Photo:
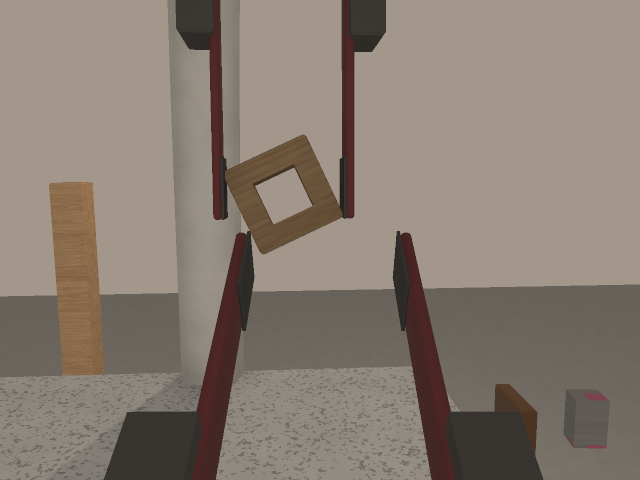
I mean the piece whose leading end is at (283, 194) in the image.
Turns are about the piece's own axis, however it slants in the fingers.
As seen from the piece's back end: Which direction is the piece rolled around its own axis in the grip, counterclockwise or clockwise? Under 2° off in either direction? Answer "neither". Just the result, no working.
Clockwise
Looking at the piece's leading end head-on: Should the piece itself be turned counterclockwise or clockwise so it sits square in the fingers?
Clockwise
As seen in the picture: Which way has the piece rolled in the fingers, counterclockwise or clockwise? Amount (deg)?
Counterclockwise, 25°
